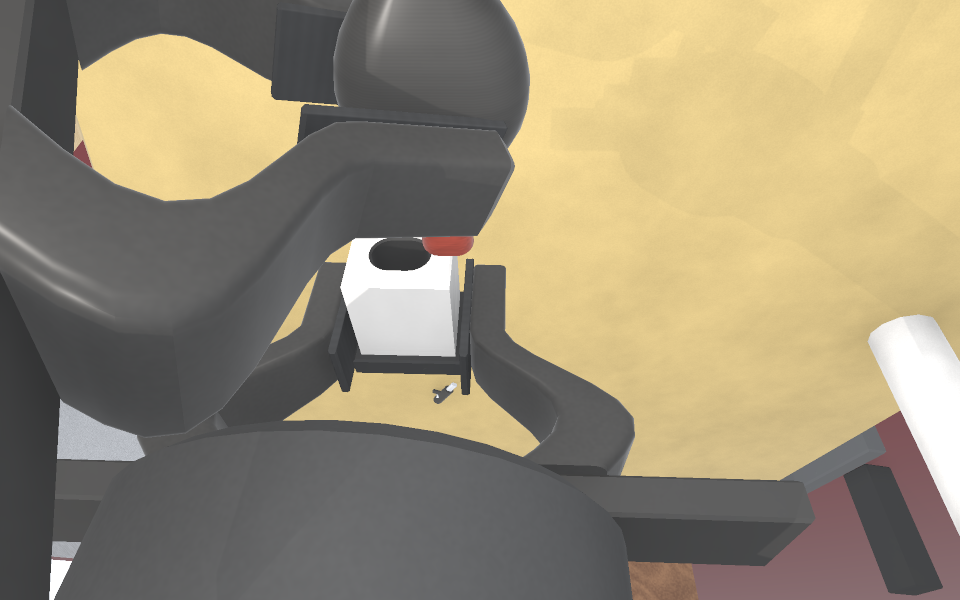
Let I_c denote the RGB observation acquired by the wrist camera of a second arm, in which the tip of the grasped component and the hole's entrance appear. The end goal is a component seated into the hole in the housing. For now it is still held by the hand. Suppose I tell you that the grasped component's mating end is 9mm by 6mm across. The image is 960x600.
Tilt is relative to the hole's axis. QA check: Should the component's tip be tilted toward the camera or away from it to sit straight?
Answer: The tip should be tilted 8° toward the camera.

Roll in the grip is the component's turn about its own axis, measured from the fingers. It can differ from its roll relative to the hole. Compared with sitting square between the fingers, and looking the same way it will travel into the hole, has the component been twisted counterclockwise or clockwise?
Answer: clockwise

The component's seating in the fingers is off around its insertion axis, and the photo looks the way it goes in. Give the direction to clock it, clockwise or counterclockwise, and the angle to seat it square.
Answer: counterclockwise, 19°

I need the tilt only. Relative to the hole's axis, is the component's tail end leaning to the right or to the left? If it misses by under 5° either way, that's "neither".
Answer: neither

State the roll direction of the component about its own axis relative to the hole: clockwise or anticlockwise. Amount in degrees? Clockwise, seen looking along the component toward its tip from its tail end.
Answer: anticlockwise, 1°

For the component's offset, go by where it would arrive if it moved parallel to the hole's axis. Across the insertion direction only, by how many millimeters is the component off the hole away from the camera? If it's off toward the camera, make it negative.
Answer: +0.7 mm

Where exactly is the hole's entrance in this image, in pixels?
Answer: (400, 253)

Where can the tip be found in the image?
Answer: (448, 242)

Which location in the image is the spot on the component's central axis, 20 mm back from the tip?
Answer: (440, 162)

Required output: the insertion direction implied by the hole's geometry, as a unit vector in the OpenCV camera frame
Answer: [0.02, 0.63, 0.78]

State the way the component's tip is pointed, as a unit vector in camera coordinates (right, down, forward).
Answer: [0.01, 0.51, 0.86]

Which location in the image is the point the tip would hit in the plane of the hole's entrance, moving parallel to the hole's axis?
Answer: (448, 244)

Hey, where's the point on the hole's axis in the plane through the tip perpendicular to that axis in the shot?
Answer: (399, 251)

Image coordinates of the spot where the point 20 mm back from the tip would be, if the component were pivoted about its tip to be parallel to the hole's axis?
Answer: (440, 148)
